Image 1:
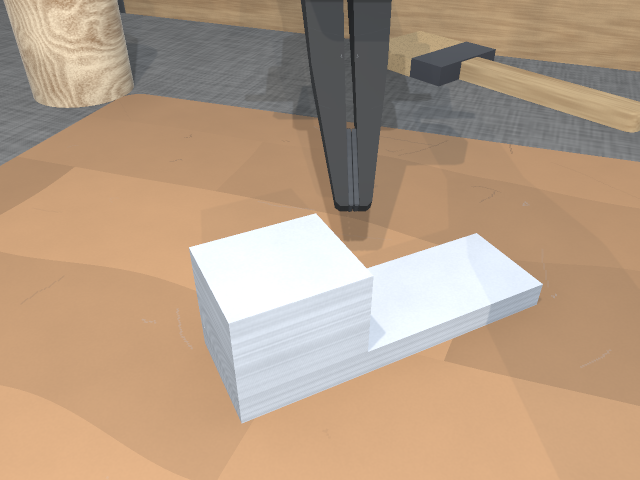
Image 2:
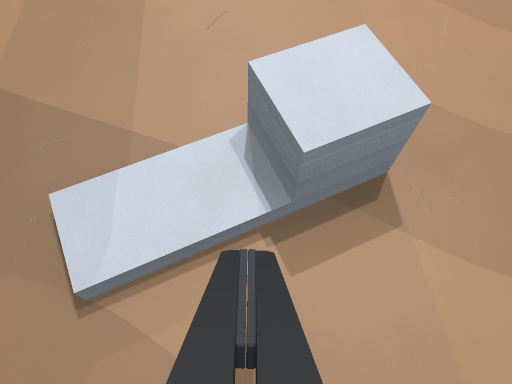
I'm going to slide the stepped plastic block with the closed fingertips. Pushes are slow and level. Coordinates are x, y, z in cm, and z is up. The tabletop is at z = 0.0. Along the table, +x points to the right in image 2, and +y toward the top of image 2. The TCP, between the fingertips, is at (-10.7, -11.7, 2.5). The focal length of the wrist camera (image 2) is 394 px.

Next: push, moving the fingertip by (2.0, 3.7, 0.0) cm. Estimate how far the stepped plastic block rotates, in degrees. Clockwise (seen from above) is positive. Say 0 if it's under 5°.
-13
